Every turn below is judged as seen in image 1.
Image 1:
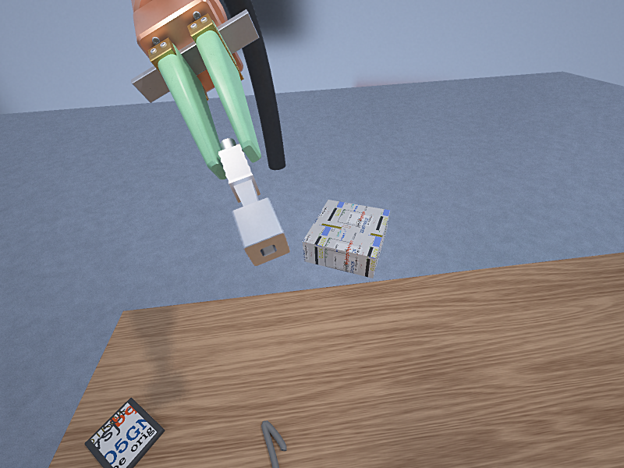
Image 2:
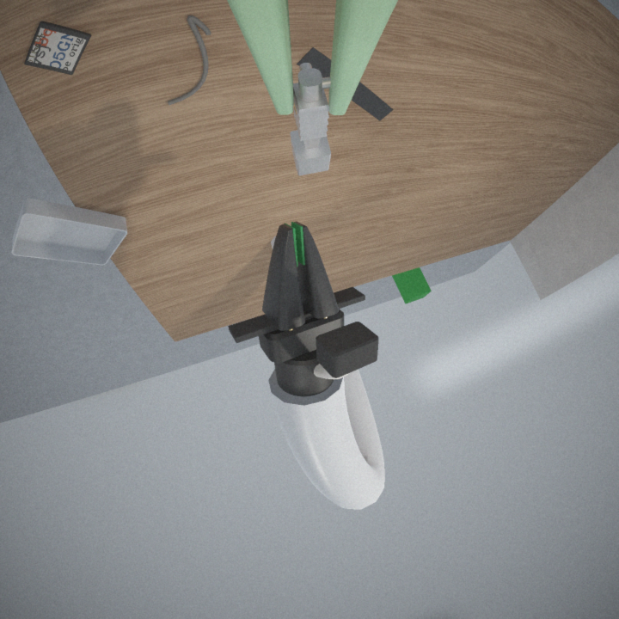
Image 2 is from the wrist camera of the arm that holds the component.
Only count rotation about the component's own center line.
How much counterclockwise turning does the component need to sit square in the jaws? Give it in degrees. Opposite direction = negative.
13
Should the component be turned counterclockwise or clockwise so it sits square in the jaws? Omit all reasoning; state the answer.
Counterclockwise
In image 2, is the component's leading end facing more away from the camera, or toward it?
Away
